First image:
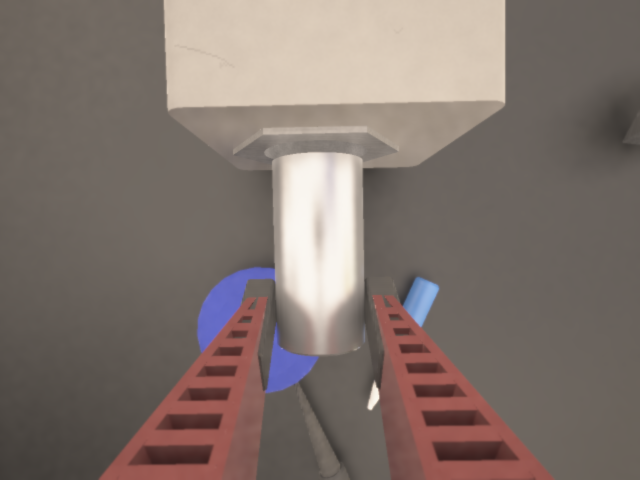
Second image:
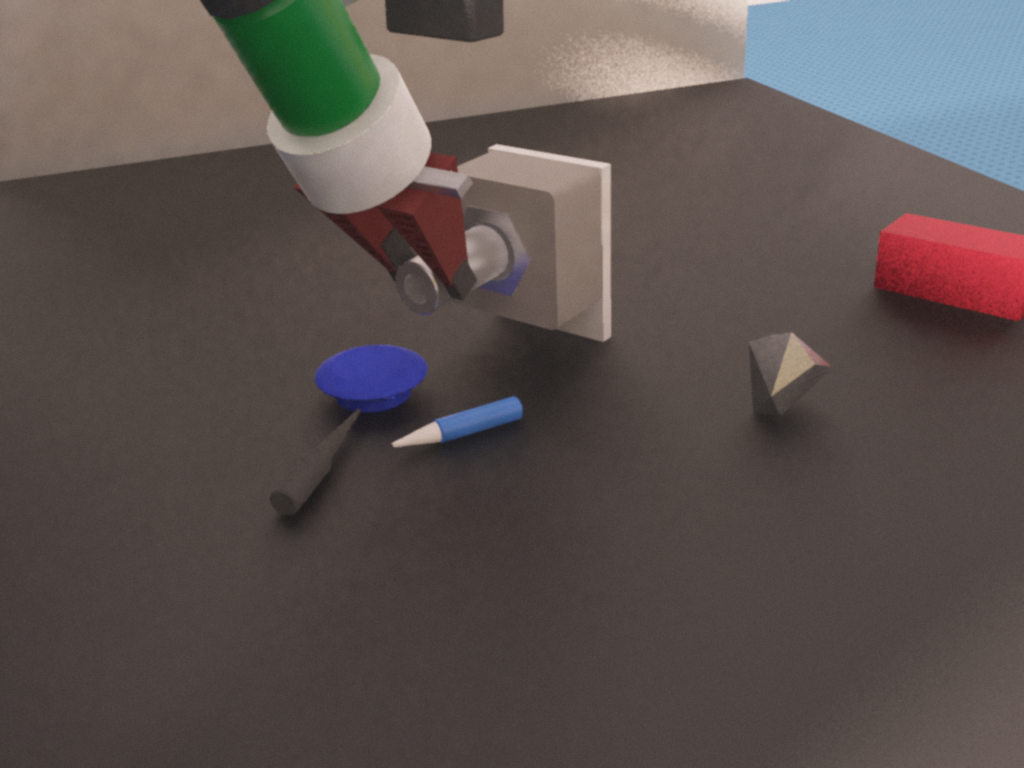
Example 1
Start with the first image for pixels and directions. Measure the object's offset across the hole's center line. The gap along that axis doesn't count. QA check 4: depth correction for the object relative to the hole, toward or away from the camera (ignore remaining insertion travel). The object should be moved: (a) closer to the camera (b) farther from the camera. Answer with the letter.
b
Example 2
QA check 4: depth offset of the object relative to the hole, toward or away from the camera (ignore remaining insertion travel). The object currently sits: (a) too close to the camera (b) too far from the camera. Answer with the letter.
a
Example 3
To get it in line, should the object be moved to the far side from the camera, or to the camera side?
To the far side from the camera, 1.4 mm.
